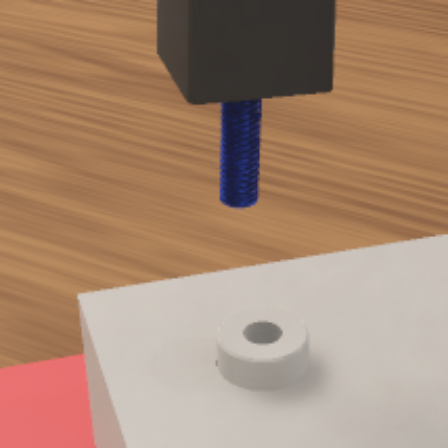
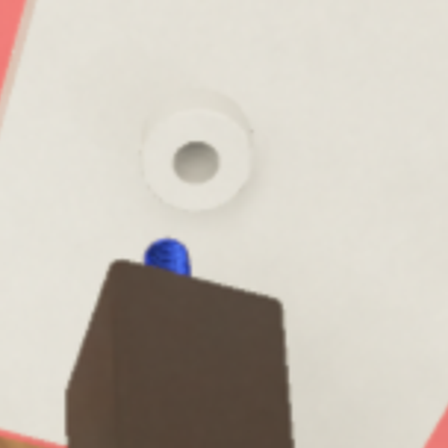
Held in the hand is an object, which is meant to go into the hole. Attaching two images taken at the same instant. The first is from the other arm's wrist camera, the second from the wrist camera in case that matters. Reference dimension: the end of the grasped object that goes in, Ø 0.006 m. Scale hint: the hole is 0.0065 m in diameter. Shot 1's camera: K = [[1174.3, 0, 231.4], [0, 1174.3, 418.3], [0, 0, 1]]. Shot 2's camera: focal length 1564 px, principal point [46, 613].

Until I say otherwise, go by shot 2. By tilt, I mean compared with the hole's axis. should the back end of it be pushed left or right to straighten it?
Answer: left
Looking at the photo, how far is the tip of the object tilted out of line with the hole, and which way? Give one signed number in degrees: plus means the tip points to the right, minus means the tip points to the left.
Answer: -2°
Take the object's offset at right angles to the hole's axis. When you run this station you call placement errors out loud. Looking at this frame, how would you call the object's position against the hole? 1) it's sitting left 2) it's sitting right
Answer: 1
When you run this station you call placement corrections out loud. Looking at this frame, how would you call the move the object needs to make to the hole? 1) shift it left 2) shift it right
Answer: 2
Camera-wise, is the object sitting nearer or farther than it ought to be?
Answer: nearer
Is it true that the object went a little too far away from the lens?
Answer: No
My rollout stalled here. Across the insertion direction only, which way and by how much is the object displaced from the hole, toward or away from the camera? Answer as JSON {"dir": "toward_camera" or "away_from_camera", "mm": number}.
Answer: {"dir": "toward_camera", "mm": 1.1}
